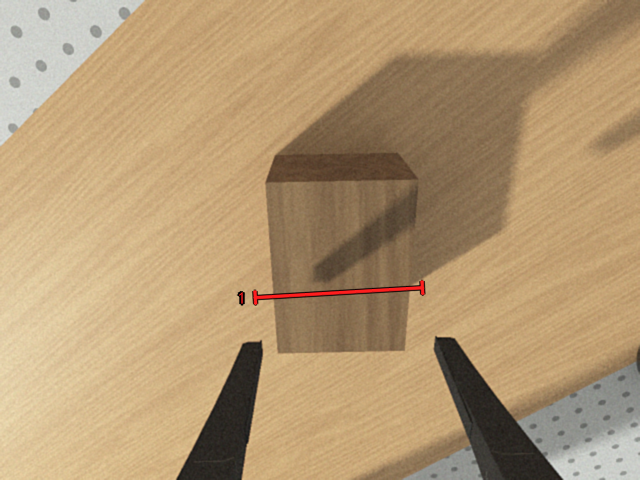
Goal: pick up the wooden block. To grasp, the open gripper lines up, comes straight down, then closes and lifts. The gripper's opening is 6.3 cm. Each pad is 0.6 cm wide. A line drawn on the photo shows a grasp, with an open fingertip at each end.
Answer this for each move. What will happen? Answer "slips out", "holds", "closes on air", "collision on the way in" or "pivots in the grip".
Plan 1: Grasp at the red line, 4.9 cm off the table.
closes on air
